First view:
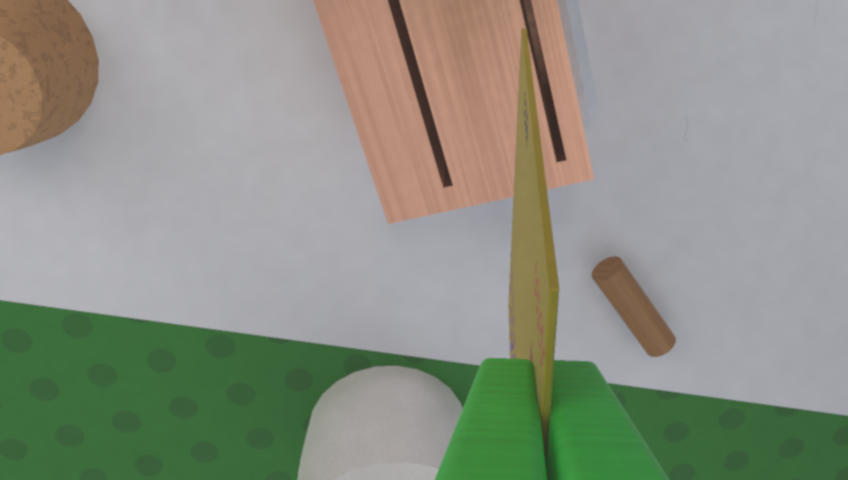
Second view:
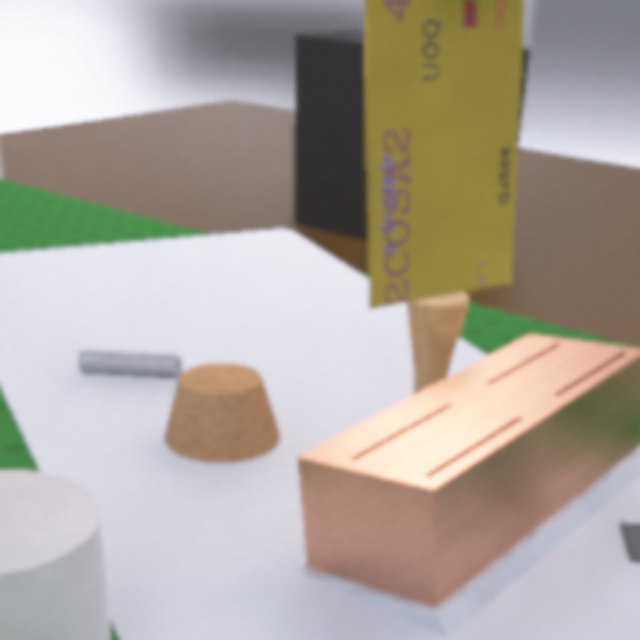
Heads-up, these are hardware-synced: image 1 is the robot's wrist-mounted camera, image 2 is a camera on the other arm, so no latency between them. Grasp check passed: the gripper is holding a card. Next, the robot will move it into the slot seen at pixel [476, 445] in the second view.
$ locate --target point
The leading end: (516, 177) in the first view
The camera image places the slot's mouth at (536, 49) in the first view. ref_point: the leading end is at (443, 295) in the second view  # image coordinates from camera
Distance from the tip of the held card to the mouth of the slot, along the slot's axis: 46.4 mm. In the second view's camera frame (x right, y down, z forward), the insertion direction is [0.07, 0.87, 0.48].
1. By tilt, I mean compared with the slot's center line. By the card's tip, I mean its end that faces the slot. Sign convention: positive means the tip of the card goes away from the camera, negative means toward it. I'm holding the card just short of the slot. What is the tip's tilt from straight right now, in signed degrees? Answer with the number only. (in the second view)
-3

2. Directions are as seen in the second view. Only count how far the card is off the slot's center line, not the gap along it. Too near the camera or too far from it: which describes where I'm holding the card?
Too near the camera.

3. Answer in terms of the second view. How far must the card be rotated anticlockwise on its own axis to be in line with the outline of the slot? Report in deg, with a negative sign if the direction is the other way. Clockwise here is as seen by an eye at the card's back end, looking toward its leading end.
+15

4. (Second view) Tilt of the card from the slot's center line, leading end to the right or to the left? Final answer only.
left
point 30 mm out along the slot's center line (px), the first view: (544, 102)
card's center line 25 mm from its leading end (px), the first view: (520, 241)
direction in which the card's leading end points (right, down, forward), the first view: [0.06, -0.46, 0.89]
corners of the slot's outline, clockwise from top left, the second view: (422, 475), (517, 417), (523, 418), (430, 477)
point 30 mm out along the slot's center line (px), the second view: (476, 349)
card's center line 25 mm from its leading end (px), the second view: (445, 203)
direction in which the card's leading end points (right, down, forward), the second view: [0.03, 0.90, 0.44]
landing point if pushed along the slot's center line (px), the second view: (445, 447)
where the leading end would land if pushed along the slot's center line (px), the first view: (509, 82)
